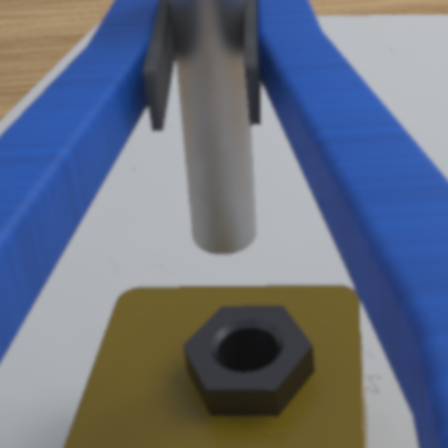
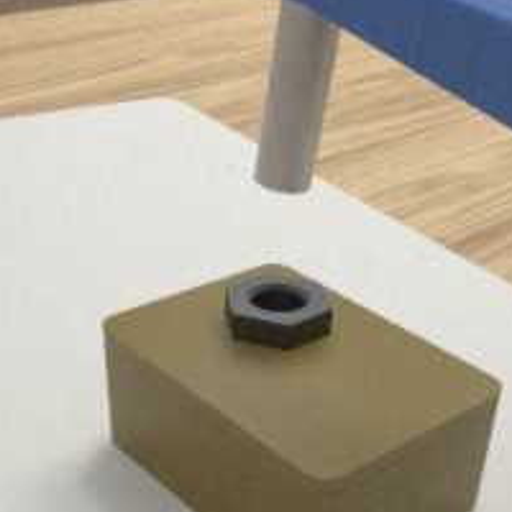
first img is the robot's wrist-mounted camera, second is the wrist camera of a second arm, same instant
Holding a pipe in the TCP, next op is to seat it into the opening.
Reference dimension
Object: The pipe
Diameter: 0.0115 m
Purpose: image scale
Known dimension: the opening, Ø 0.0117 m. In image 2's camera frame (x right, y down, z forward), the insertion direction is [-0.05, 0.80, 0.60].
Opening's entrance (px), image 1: [247, 344]
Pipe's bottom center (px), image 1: [224, 231]
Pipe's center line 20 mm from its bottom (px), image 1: [217, 138]
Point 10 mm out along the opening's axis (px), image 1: [241, 302]
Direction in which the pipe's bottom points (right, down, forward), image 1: [0.04, 0.89, 0.46]
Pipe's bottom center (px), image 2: [282, 181]
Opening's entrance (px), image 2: [278, 297]
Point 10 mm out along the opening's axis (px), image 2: [280, 254]
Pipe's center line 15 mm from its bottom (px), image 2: [295, 105]
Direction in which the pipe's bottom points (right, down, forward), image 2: [-0.16, 0.77, 0.62]
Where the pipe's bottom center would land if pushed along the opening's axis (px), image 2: [276, 300]
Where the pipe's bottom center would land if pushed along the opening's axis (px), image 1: [239, 348]

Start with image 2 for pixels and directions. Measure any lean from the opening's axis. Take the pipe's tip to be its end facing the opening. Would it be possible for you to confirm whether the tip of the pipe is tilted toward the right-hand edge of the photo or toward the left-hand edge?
It is tilted toward the left-hand edge.

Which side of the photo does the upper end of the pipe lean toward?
The right.

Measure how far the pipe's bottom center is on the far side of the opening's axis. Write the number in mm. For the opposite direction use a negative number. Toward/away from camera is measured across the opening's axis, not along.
-1.5
